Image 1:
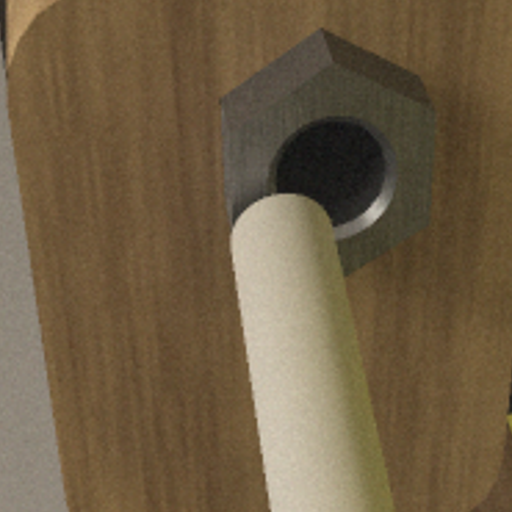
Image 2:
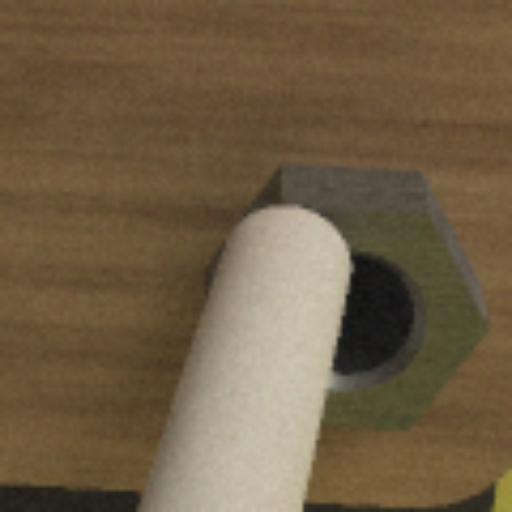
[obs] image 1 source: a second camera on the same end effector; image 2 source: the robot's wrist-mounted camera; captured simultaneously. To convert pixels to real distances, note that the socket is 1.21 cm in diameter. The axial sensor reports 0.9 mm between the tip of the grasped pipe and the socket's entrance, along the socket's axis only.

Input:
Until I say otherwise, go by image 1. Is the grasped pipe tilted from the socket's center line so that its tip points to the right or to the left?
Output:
Right

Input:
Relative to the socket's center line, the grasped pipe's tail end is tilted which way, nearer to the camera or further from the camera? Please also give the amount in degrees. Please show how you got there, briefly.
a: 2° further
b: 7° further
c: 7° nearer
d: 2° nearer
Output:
If it were straight, the grasped pipe would be seen about 29° from end-on
It's seen about 36° from end-on
Its tail end leans 36 - 29 = 7° further from the camera, so its tip points nearer to the camera
Answer: b

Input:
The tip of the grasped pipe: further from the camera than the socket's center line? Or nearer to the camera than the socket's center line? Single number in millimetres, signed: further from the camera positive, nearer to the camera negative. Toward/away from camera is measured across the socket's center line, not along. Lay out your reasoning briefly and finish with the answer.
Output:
Image 1: tip at (281, 238), socket at (332, 180)
Image 2: tip at (286, 264), socket at (346, 321)
Let g be the gap along the axis, d the offset away from image 1's camera, and s the offset to the right in image 1
s ≈ -7.0 mm
In image 1 it looks 3.7 mm out along the axis: 0.46 g + 0.89 d + 0.04 s = 3.7
In image 2 it looks -4.8 mm across the axis (right is positive): -0.99 d + 0.11 s = -4.8
Solving: g = 0.8 mm, d = 4.1 mm
Answer: +4.1
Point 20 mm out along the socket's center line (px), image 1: (362, 273)
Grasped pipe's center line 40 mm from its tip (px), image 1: (328, 494)
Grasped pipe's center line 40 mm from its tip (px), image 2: (224, 498)
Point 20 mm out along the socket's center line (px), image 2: (356, 436)
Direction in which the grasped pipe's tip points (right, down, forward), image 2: [0.22, -0.39, 0.89]
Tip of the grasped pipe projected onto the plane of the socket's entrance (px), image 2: (286, 260)
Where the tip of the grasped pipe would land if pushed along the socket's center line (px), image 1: (280, 235)

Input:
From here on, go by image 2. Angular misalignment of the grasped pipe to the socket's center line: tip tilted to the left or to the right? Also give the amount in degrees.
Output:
Right, 7°

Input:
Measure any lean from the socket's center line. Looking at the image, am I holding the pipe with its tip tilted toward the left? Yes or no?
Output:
No
